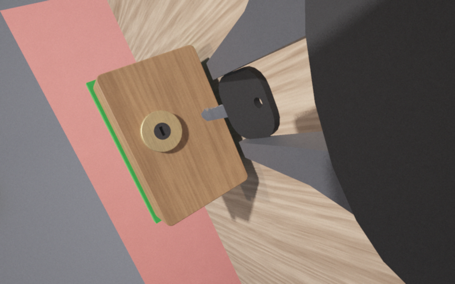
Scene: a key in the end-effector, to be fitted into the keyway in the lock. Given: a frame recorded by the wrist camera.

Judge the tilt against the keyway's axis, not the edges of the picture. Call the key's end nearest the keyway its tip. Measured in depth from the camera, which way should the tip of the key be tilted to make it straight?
Away from the camera
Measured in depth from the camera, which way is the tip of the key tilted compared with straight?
Toward the camera
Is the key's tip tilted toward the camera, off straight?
Yes.
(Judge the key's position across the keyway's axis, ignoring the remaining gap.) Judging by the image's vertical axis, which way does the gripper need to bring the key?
Down
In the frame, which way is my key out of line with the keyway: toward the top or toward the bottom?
top
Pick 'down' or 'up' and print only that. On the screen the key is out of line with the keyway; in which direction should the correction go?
down
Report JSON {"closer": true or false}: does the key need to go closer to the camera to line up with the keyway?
{"closer": false}
